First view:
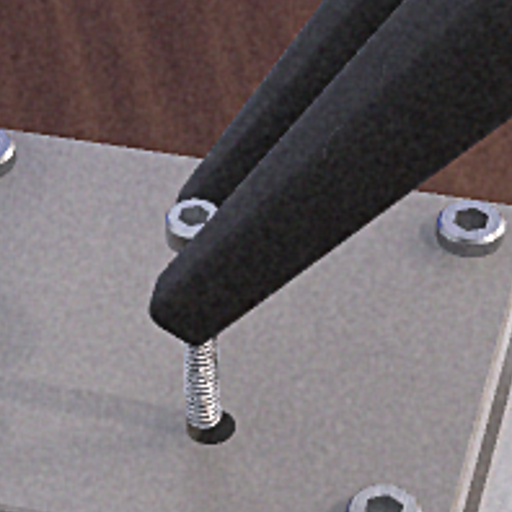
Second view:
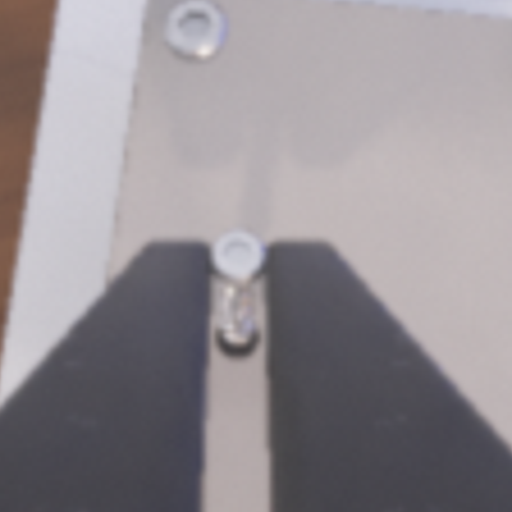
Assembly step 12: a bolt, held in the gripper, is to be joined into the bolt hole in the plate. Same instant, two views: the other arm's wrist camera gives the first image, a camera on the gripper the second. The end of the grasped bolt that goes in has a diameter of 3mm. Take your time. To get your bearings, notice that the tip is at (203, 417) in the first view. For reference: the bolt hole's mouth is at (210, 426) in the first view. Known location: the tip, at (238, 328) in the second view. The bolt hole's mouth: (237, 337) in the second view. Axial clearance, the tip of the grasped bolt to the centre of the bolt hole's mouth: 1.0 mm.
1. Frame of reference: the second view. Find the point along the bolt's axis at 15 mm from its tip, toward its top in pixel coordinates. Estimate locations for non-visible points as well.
(238, 280)
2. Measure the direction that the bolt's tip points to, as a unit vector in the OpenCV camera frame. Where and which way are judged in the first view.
[0.01, 0.70, 0.72]
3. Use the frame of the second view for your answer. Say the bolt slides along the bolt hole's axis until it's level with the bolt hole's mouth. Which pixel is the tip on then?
(238, 331)
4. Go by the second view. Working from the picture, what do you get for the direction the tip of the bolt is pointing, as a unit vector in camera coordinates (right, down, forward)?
[0.00, 0.37, 0.93]
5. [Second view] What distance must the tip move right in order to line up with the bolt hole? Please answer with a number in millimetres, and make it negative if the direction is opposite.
-0.1
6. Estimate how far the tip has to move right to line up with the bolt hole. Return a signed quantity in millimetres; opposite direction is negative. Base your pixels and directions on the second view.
-0.1
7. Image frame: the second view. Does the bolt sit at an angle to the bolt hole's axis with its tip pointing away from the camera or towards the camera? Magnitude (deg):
0 degrees
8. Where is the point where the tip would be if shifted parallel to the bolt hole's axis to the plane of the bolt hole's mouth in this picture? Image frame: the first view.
(204, 425)
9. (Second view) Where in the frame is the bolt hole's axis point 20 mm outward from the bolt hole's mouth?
(237, 273)
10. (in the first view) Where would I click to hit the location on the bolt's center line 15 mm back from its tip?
(197, 287)
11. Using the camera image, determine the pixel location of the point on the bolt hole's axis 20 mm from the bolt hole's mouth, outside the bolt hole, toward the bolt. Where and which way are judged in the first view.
(202, 251)
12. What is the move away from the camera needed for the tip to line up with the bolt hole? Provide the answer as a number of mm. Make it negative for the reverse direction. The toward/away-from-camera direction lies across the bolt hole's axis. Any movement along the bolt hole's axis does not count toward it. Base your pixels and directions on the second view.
-0.6
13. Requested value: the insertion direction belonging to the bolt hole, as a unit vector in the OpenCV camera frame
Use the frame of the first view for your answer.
[0.02, 0.70, 0.72]
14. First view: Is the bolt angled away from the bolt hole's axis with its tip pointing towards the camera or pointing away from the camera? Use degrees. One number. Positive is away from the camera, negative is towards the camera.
0
